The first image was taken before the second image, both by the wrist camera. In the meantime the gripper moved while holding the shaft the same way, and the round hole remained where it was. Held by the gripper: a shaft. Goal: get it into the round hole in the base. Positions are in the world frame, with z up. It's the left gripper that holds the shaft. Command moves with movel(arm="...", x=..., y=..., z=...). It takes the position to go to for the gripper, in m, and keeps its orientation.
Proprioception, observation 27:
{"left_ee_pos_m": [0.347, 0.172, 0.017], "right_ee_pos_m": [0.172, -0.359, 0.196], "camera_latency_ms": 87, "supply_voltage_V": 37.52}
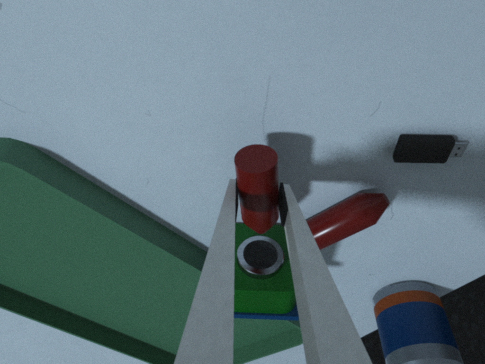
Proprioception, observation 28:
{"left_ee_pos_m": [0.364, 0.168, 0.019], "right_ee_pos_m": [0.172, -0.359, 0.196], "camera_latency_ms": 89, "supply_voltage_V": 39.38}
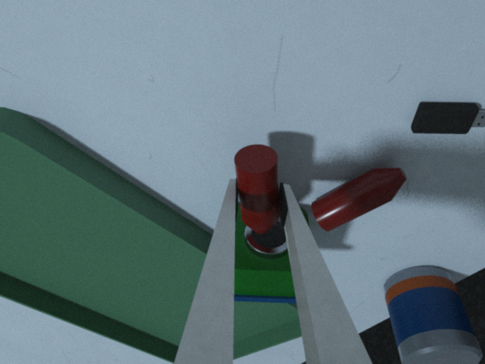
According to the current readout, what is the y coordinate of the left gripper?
0.168
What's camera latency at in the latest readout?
89 ms
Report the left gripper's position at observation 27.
[0.347, 0.172, 0.017]
